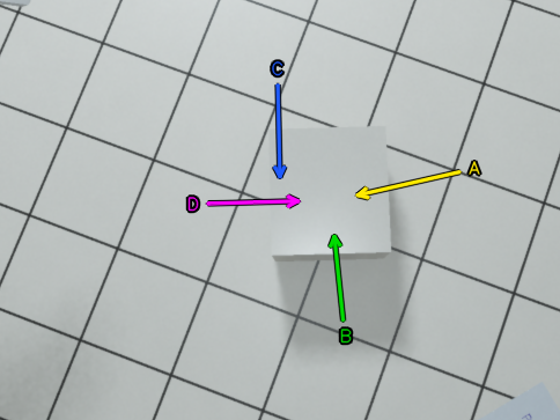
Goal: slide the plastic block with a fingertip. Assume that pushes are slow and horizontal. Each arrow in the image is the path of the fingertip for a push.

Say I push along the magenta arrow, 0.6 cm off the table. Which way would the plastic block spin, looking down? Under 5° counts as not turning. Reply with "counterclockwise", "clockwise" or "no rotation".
no rotation
